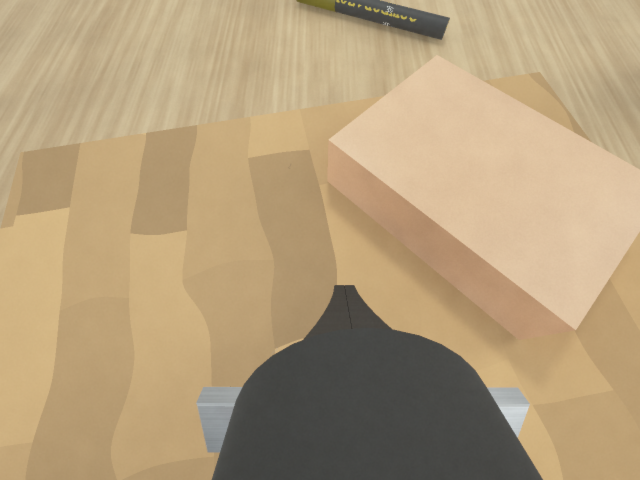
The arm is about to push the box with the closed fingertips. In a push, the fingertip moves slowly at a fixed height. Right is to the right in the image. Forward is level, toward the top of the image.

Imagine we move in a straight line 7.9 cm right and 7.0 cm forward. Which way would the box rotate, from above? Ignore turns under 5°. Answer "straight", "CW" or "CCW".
straight
